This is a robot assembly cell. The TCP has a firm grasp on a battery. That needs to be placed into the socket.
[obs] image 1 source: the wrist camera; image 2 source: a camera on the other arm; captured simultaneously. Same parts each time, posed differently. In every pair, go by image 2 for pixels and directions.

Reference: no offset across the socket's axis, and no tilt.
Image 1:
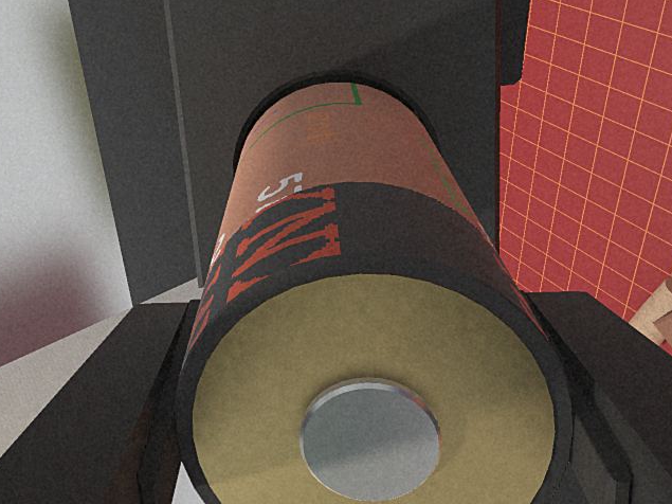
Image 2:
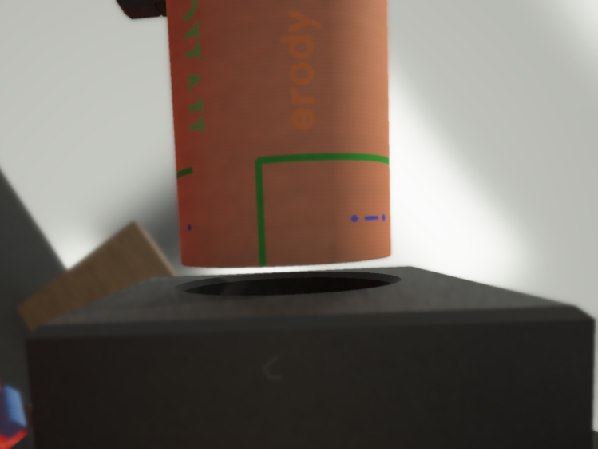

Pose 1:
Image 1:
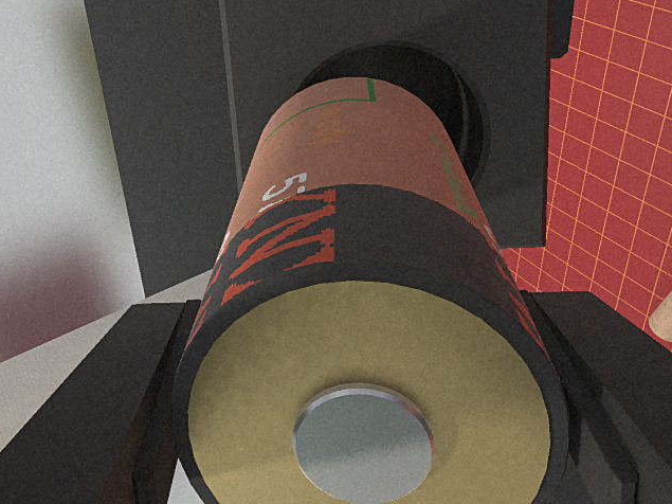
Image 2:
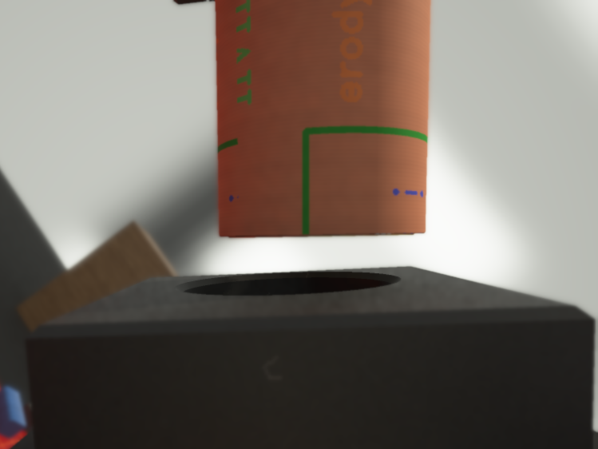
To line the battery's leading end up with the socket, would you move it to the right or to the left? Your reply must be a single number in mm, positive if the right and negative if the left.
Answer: -6
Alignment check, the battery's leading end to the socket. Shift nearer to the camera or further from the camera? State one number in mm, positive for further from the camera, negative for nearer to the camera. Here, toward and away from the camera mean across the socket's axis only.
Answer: -3
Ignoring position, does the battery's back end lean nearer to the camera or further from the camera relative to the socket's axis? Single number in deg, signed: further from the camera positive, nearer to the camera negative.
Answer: +1
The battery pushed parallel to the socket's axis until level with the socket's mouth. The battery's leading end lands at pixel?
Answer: (319, 278)

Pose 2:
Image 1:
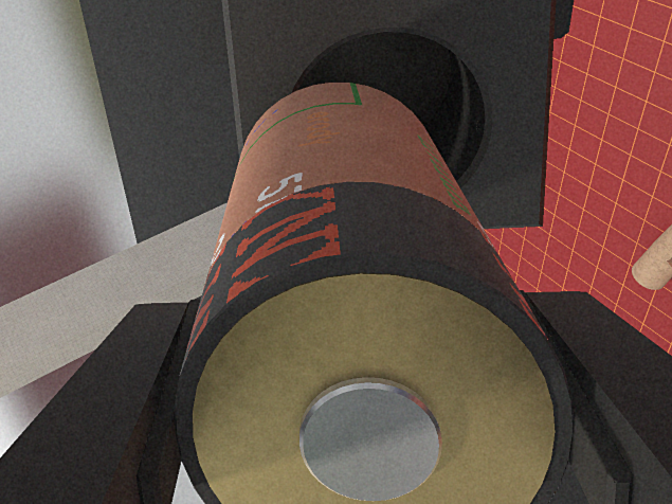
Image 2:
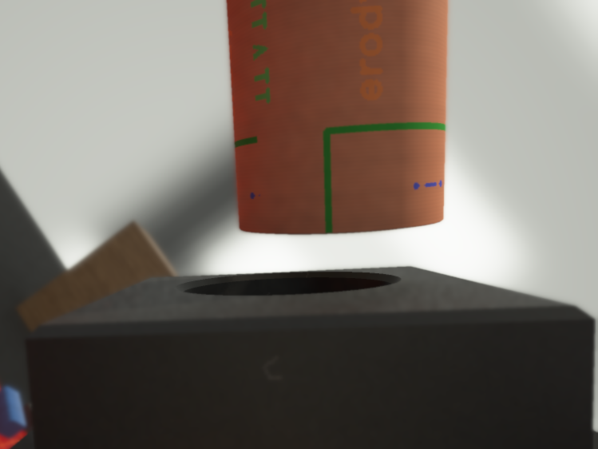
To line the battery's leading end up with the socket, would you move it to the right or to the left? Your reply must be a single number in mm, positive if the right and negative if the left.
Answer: -9
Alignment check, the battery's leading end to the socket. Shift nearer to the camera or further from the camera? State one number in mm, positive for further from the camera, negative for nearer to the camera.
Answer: -6
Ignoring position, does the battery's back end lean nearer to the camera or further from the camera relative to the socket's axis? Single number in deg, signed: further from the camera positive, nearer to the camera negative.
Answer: -5
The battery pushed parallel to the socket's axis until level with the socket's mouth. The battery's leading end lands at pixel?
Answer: (338, 276)

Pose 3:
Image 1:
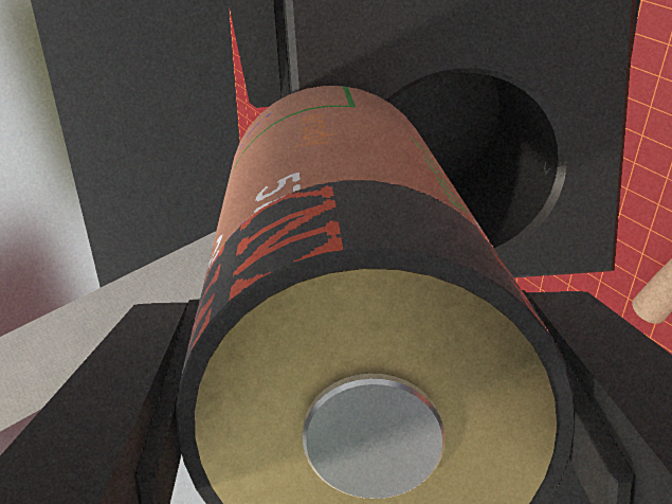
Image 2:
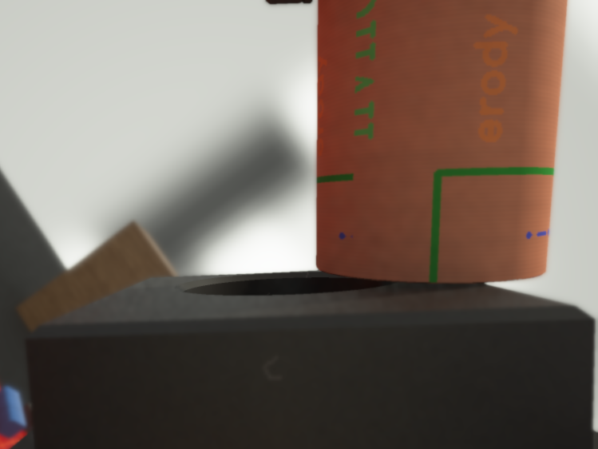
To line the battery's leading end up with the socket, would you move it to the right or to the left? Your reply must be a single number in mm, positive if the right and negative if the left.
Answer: -21
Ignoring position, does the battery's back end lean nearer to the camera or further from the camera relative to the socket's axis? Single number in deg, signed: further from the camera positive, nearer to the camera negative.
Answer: -3
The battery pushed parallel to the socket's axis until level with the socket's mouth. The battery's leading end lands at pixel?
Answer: (422, 275)

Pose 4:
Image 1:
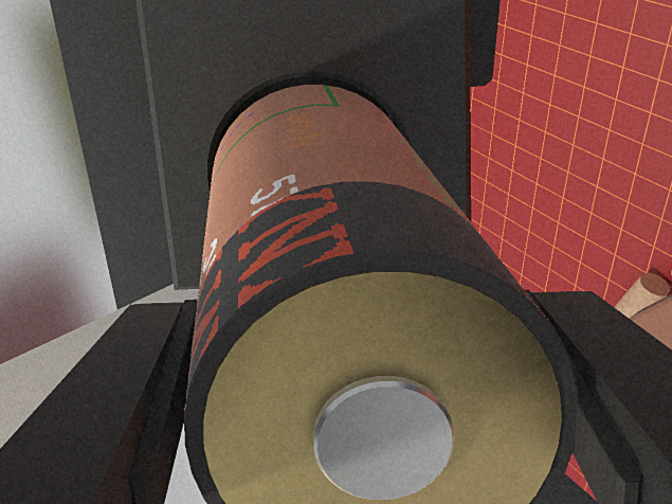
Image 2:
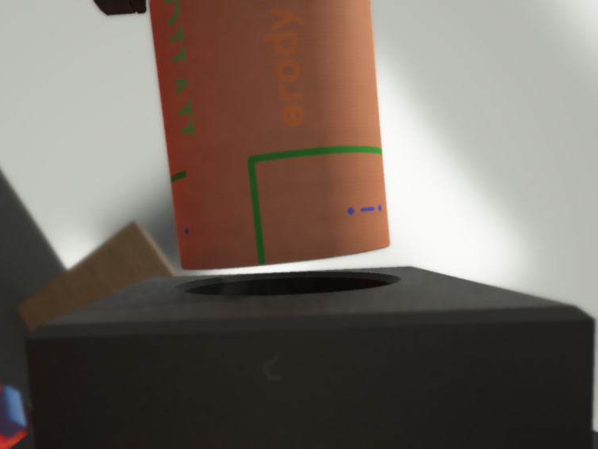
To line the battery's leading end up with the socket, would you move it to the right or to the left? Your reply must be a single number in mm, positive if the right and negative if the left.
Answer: 0
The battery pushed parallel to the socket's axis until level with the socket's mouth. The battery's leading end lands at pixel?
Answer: (284, 281)
